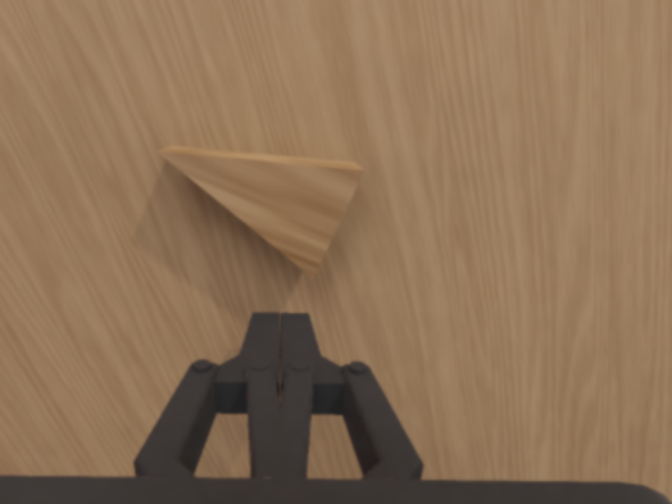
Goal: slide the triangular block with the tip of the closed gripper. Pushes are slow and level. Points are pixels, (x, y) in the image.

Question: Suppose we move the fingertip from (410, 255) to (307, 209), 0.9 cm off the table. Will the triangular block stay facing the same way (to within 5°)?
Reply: Yes.
